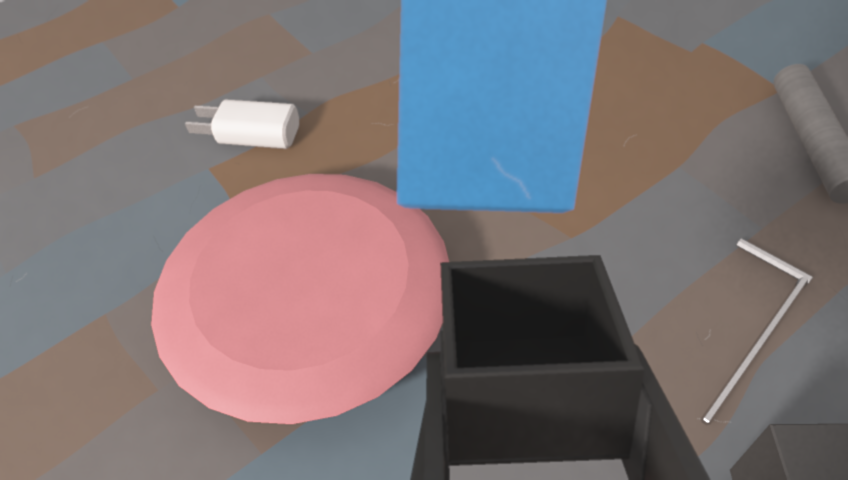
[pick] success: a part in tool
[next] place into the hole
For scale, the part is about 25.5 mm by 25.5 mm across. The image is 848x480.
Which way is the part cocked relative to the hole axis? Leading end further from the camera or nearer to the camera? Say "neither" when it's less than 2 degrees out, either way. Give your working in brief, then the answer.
Leading end at [477, 180]
20 mm back along its center line: [488, 54]
If it were straight, that would be at [476, 58]
The difference has a component of 5.1 px further from the camera
At about 2.28 px/mm, that's 5.1 / 2.28 = 2.2 mm
Its back end leans asin(2.2 / 20) = 6° that way, so its leading end points nearer to the camera
So: nearer

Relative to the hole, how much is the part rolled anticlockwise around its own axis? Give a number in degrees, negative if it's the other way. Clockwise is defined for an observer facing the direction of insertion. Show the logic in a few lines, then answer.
Across its leading end, its midline runs from [406, 177] to [549, 182]
Matched to the hole, that would run from [406, 177] to [549, 182]
So it's rolled about 0°
So: 0

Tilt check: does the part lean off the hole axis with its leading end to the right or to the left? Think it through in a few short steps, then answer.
Leading end at [477, 180]
20 mm back along its center line: [488, 54]
If it were straight, that would be at [476, 58]
The difference has a component of 11.4 px to the right
At about 6.87 px/mm, that's 11.4 / 6.87 = 1.7 mm
Its back end leans asin(1.7 / 20) = 5° that way, so its leading end points to the left
So: left

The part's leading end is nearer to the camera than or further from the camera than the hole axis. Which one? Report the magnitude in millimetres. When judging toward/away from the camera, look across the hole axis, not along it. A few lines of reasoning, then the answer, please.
Leading end at [477, 180], hole at [530, 308]
Gap along the axis ≈ 29.1 mm
Pushed straight in, it lands at [479, 318]
Its miss has a component of 11.7 px nearer to the camera
Scale that way ≈ 3.46 px/mm
Offset = 11.7 / 3.46 = 3.4 mm
So: 3.4 mm nearer

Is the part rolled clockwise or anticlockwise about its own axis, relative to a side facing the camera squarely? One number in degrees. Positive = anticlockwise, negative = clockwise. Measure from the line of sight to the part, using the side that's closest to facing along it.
6
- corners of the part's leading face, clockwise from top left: [407, 152], [537, 157], [562, 213], [405, 208]
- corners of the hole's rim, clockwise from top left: [450, 266], [592, 260], [628, 359], [456, 366]
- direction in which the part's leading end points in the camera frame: [-0.04, 0.89, 0.46]
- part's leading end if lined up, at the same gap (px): [536, 170]
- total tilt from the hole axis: 8 degrees
